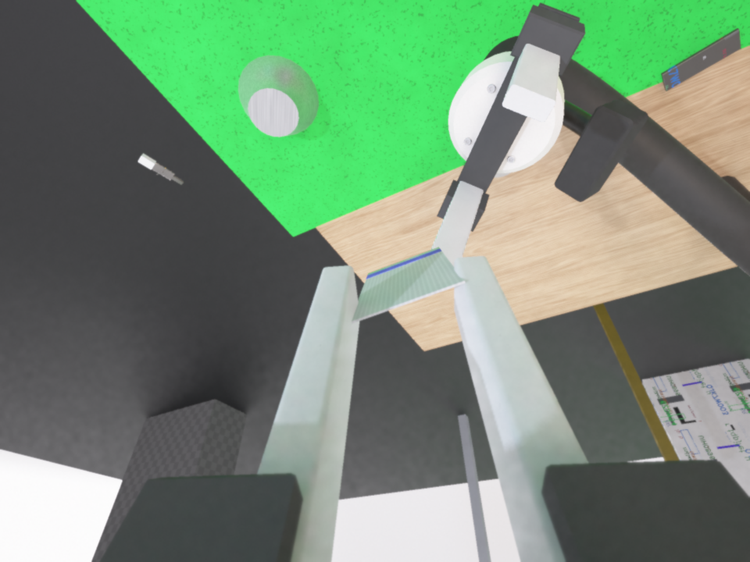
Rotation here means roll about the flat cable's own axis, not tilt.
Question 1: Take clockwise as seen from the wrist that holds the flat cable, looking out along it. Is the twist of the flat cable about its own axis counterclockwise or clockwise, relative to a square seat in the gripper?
counterclockwise
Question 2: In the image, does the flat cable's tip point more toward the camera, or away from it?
away
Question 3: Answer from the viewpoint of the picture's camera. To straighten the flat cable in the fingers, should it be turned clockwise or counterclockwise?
clockwise
